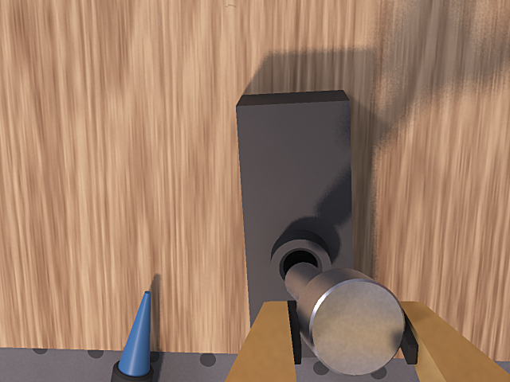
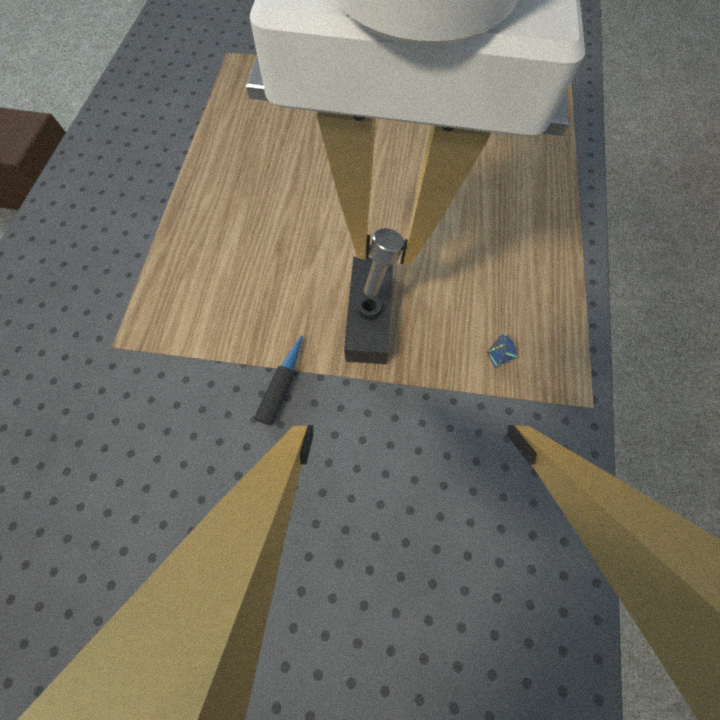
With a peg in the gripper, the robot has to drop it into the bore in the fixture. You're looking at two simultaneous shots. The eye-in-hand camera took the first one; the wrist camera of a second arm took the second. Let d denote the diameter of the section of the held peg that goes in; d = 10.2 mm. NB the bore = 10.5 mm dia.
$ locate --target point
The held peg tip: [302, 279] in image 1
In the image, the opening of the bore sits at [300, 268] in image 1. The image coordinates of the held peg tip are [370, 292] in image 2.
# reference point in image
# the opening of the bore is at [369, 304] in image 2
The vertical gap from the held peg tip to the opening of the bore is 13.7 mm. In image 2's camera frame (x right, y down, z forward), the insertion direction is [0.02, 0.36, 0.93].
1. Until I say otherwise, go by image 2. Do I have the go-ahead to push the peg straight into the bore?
No. Tilt the peg's back end 13° to the left and 11° toward the viewer, pivoting on its leading end. Shift the peg 2.2 mm toward the viewer. Then push it straight in.
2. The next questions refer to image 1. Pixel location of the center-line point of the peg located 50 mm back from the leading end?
[357, 327]
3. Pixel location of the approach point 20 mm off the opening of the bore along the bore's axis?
[301, 296]
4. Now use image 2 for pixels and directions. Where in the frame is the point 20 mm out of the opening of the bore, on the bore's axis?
[369, 290]
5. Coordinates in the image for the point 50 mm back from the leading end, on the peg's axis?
[389, 239]
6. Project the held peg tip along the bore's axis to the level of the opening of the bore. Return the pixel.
[370, 301]
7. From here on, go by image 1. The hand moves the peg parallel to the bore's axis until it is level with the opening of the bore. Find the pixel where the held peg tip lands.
[301, 261]
